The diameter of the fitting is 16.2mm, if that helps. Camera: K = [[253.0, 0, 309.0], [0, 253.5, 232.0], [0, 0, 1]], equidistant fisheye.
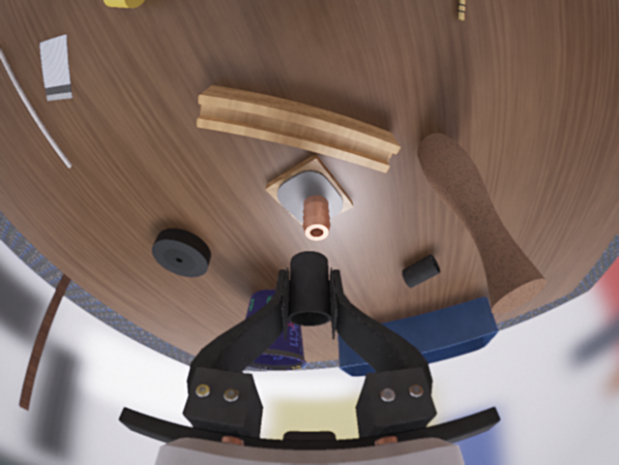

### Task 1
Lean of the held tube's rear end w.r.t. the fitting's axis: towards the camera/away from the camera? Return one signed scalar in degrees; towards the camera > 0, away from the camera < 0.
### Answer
-2

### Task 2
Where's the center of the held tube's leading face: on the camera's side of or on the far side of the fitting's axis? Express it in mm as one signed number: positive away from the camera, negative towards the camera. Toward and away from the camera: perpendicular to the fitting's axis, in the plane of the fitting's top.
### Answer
-0.7
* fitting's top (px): (316, 232)
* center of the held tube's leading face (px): (309, 261)
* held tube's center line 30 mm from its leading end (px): (309, 317)
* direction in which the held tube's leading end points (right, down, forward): [0.00, -0.75, 0.66]
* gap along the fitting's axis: 20.3 mm
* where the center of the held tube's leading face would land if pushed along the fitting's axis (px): (309, 231)
